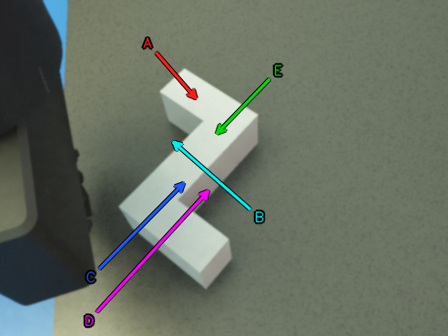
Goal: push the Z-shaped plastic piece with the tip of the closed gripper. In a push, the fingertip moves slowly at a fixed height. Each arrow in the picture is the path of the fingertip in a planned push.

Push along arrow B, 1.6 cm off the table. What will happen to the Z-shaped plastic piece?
It slides, and turns counterclockwise by about 30° (seen from above).
